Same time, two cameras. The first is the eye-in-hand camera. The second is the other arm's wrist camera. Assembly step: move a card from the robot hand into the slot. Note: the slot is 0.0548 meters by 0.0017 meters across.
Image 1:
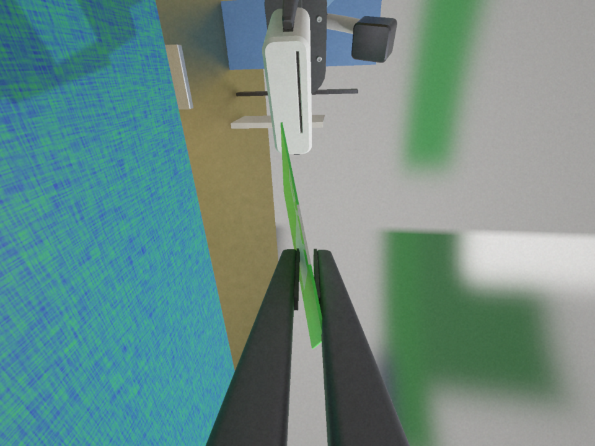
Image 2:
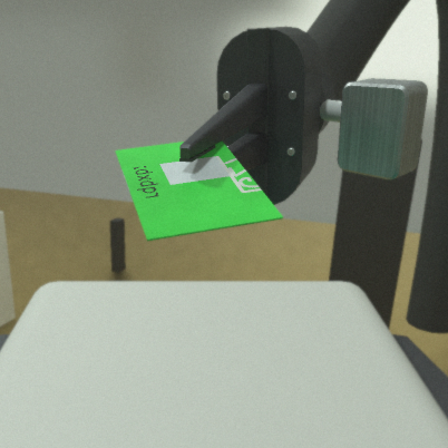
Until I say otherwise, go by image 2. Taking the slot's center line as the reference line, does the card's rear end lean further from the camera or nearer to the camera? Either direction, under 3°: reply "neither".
Nearer
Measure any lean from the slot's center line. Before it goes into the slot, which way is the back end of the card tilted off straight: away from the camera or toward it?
The back end is tilted 13° toward the camera.
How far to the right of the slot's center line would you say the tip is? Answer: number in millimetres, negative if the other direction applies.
0.5
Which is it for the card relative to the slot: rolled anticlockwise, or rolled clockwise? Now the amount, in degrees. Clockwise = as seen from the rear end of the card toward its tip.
Clockwise, 3°
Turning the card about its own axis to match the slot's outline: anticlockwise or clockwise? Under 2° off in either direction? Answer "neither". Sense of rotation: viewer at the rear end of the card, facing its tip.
Anticlockwise
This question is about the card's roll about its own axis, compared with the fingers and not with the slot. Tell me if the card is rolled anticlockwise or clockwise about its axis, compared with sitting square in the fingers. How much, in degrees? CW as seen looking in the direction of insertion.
Clockwise, 1°
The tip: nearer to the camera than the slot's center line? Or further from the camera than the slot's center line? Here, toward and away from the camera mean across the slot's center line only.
Further
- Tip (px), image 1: (283, 162)
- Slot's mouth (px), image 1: (299, 96)
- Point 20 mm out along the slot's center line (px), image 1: (298, 111)
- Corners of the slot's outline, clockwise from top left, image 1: (295, 52), (298, 52), (302, 132), (300, 132)
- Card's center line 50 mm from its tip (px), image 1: (300, 255)
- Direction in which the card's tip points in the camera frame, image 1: [-0.17, -0.88, 0.44]
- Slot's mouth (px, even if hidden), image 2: (224, 305)
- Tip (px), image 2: (217, 229)
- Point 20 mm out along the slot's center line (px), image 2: (220, 271)
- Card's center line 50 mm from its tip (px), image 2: (185, 173)
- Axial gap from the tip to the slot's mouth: 72.3 mm
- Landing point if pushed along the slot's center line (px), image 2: (229, 327)
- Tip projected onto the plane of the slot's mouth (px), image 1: (289, 94)
